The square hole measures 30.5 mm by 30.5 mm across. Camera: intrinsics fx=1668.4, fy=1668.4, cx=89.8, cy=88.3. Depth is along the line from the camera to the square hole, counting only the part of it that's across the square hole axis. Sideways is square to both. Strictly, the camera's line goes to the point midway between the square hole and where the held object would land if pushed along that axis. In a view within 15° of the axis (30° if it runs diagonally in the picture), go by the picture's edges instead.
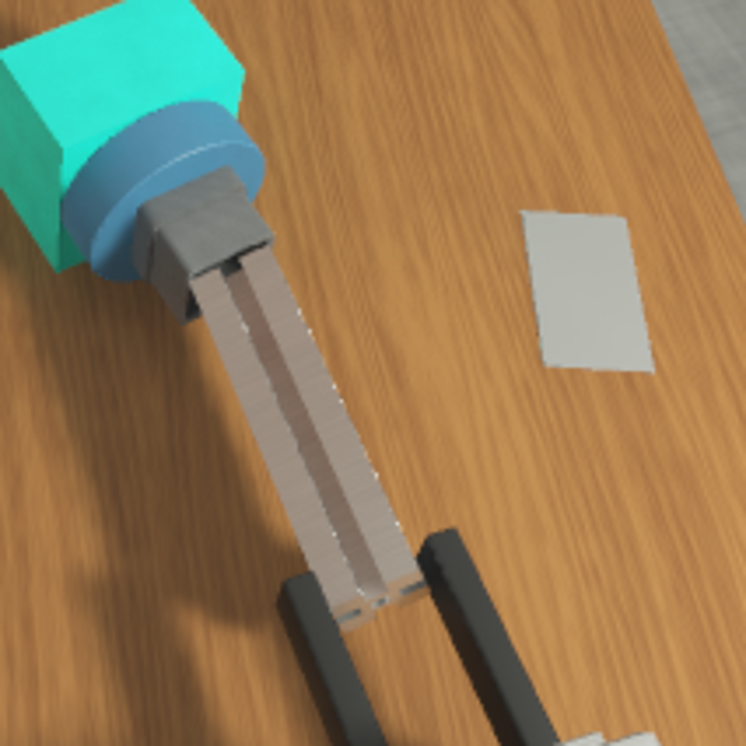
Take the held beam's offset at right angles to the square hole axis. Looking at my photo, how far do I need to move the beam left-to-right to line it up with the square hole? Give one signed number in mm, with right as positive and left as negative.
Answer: -3.1 mm

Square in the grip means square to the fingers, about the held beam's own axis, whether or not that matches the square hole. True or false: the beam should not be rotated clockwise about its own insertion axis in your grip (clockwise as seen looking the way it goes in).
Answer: False

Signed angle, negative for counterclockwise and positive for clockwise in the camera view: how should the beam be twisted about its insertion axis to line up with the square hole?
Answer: 21°

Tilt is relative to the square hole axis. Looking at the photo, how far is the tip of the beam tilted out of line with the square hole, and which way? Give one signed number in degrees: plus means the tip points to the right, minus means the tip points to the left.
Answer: 10°

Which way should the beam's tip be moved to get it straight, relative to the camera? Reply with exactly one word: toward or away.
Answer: toward

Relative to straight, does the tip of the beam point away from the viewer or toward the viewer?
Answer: away
